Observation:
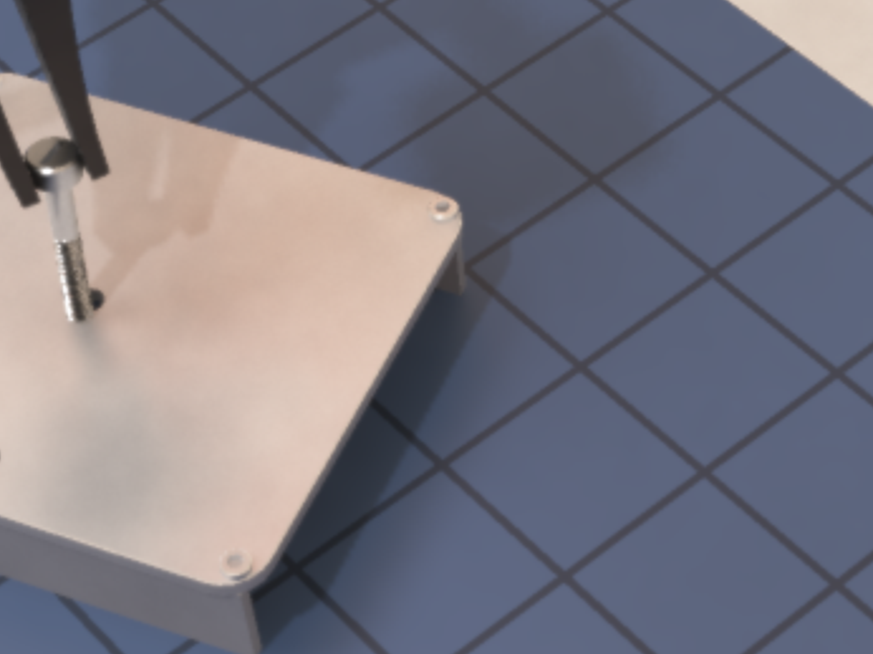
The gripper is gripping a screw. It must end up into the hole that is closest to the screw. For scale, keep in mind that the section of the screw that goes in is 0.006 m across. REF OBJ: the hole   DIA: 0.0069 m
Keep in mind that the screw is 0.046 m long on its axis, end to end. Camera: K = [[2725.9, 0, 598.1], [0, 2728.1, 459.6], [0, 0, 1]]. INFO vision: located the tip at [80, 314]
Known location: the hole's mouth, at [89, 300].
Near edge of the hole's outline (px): [92, 311]
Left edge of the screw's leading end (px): [66, 316]
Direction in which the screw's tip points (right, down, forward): [-0.01, 0.69, 0.73]
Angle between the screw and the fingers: 22.3°
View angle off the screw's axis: 47.2°

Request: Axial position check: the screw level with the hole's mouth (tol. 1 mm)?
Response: Yes
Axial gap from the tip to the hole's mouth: 0.4 mm
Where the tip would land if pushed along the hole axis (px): [80, 315]

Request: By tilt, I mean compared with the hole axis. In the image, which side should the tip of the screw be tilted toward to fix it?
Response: Right

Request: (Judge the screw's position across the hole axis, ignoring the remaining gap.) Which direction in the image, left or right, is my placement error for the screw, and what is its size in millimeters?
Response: Left, 2.6 mm

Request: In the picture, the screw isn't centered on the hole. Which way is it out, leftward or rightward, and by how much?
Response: Leftward, 2.6 mm

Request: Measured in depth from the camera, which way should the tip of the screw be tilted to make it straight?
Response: Away from the camera

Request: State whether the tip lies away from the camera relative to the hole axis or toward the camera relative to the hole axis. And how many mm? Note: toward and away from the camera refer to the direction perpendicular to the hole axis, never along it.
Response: Toward, 3.7 mm

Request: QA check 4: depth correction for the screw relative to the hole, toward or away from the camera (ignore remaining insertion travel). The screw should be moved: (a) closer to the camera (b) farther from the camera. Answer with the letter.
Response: b
